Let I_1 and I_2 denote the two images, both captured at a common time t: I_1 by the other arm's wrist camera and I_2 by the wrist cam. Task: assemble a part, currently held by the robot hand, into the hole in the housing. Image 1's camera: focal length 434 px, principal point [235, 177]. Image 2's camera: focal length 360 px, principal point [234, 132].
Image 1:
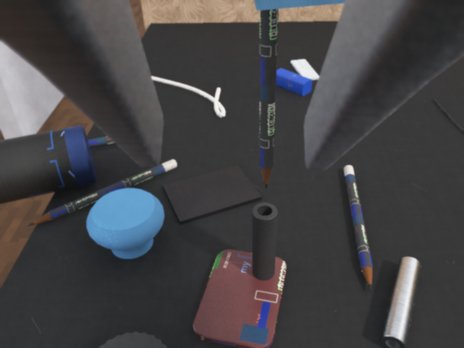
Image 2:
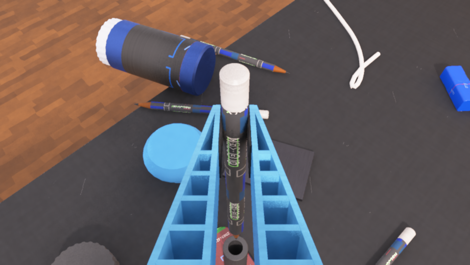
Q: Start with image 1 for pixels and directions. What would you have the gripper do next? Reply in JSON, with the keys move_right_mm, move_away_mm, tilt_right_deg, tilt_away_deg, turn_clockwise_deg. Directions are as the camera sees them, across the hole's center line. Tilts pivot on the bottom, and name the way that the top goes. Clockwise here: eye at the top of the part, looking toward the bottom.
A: {"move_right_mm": -0.5, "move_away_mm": -0.1, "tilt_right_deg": 0, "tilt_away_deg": 0, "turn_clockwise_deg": 0}
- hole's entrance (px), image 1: [264, 210]
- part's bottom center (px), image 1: [266, 188]
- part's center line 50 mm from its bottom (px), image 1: [267, 121]
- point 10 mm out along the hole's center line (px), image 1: [265, 199]
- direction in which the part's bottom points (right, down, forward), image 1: [0.03, 0.78, 0.62]
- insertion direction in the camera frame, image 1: [0.03, 0.79, 0.62]
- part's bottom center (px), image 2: [236, 238]
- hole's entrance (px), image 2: [235, 247]
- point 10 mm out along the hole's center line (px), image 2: [235, 242]
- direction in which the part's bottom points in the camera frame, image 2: [0.01, 0.57, 0.82]
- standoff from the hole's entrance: 19.1 mm
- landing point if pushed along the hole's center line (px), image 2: [236, 248]
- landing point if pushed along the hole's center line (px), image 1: [265, 210]
